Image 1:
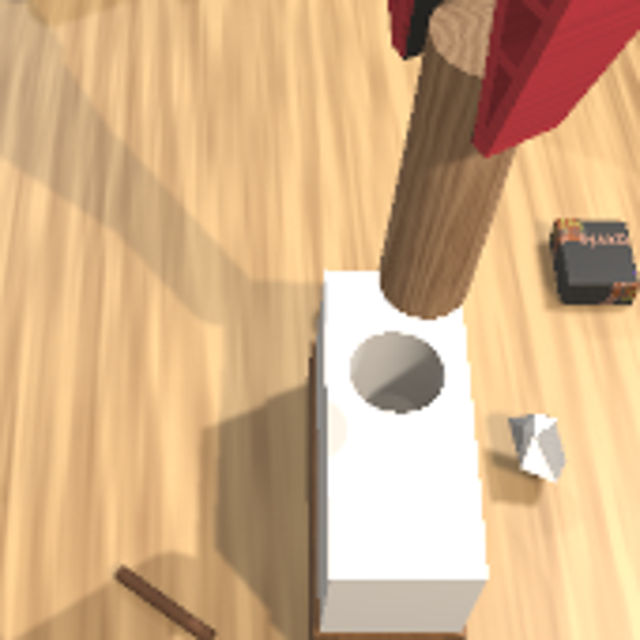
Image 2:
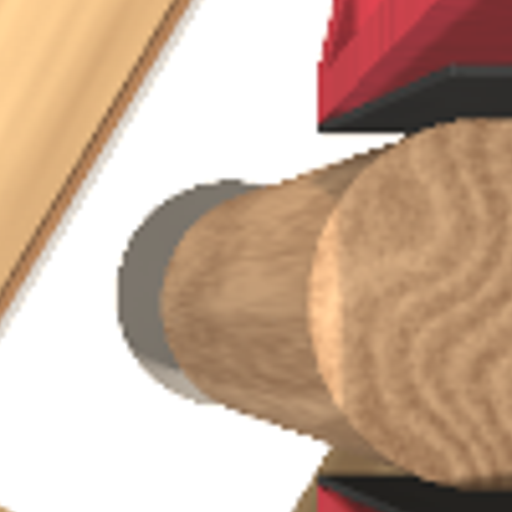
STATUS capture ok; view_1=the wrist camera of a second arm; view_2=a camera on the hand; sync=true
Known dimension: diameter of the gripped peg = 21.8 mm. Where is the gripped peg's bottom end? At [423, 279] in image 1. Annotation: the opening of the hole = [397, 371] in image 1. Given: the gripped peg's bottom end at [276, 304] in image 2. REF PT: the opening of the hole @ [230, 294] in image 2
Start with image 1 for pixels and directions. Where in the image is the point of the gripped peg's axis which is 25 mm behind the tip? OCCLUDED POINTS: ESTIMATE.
[440, 219]

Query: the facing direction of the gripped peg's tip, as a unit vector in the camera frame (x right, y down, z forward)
[-0.06, 0.53, 0.85]

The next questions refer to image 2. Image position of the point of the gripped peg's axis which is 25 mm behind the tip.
[321, 304]

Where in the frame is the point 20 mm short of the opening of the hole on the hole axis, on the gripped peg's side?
[246, 310]

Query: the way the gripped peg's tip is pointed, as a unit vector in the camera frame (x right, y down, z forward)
[-0.19, 0.00, 0.98]

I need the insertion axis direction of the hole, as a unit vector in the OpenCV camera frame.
[-0.15, -0.09, 0.99]

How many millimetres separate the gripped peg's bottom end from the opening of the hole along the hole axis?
43.8 mm

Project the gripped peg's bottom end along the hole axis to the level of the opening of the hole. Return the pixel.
[236, 270]

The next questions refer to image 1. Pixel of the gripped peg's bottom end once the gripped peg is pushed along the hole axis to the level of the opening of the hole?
[400, 380]

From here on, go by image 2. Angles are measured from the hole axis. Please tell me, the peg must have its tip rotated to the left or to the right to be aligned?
To the right.

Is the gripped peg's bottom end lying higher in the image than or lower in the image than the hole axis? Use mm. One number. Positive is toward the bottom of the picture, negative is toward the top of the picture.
-2.7

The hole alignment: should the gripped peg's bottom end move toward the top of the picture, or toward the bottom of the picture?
down

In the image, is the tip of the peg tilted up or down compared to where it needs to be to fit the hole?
down

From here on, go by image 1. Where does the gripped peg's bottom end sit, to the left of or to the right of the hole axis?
right
